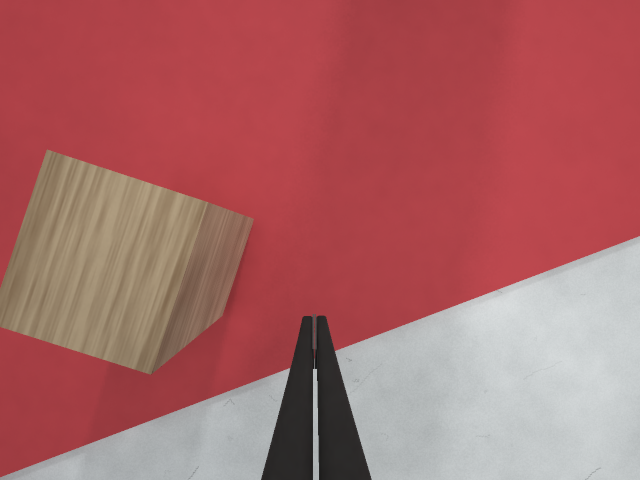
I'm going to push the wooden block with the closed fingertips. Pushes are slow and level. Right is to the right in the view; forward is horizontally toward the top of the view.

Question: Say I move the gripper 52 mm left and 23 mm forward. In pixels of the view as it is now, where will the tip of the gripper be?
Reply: [179, 263]

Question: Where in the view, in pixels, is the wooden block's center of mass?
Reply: [159, 256]

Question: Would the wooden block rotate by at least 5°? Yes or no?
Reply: No
